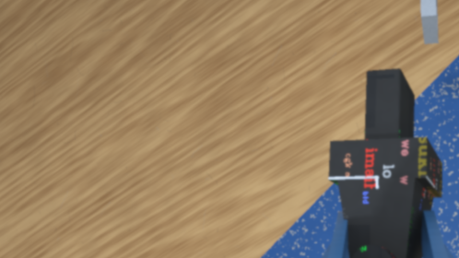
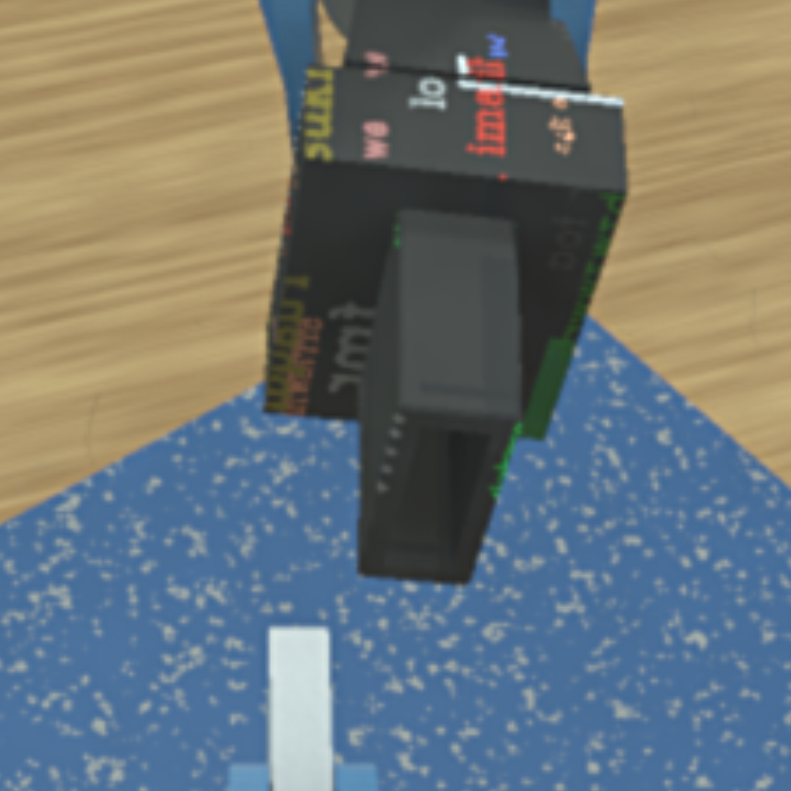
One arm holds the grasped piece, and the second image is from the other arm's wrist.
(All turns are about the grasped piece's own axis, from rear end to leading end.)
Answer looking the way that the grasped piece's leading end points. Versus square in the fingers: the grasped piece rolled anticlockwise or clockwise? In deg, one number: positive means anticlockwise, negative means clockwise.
13

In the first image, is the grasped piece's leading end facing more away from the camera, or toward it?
away
